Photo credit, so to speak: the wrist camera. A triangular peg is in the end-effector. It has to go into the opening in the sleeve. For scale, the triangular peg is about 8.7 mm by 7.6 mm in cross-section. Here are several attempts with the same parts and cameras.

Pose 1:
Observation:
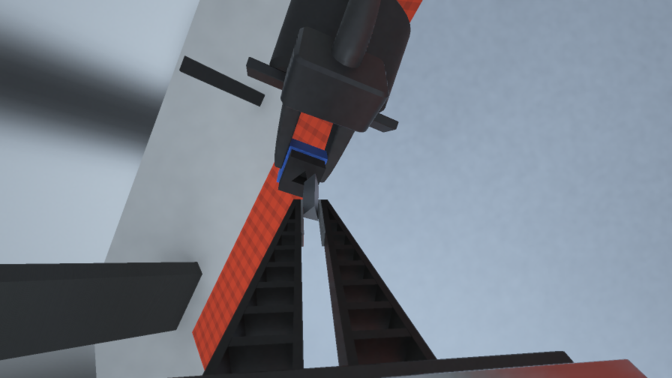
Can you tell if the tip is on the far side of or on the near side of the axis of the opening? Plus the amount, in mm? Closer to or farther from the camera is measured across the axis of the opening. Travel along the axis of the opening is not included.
2.1 mm to the near side
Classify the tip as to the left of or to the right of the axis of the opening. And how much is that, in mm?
6.5 mm right
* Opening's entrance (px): [301, 179]
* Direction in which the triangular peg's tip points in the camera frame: [-0.05, -0.48, 0.88]

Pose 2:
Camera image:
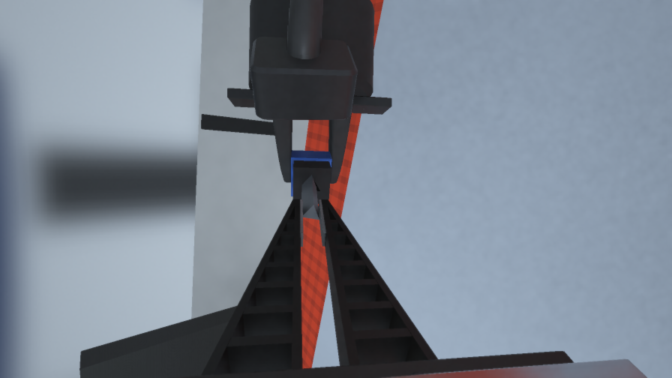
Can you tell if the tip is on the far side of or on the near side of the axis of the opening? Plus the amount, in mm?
3.1 mm to the near side
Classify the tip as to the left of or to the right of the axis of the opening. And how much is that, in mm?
0.7 mm left
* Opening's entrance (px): [311, 186]
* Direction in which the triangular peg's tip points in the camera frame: [-0.10, -0.43, 0.90]

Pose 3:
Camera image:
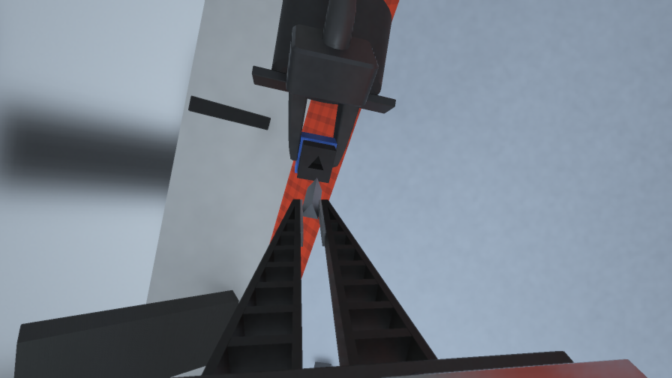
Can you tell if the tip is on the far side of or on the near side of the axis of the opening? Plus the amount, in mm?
2.9 mm to the far side
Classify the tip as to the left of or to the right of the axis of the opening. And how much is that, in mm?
2.5 mm left
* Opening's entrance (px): [316, 164]
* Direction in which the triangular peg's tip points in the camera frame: [0.01, -0.37, 0.93]

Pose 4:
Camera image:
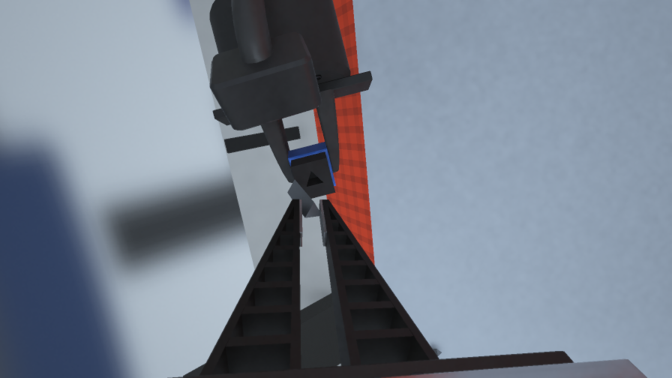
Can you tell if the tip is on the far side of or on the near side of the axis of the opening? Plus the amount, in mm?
1.6 mm to the far side
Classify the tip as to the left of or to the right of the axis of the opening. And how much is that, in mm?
11.3 mm left
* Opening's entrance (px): [313, 180]
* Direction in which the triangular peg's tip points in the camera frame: [-0.38, -0.32, 0.87]
